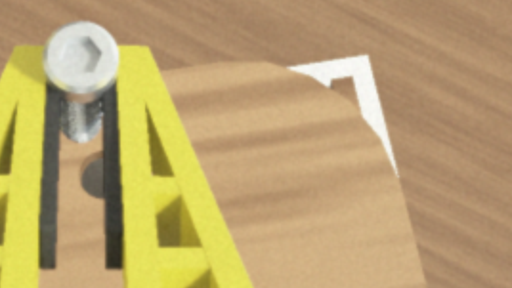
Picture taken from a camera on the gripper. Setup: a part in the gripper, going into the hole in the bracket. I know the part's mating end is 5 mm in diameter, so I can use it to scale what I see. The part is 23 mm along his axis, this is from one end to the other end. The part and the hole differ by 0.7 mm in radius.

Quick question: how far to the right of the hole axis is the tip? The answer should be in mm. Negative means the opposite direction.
-0.9

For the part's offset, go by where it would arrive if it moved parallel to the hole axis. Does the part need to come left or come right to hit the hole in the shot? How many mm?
Right, 0.9 mm

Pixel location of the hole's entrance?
[102, 174]

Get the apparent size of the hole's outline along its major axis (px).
49 px

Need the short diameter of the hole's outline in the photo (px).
48 px

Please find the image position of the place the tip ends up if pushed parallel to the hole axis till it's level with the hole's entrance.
[95, 175]

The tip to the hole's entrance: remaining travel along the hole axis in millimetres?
22.7 mm

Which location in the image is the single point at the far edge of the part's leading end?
[75, 103]

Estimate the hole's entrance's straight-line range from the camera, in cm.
18.3 cm

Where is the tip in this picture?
[80, 123]

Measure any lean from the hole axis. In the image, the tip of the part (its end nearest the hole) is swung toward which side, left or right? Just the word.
left

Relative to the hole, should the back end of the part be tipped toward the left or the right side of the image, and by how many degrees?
Toward the left side, 5 degrees

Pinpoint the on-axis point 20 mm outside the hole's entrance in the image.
[90, 129]
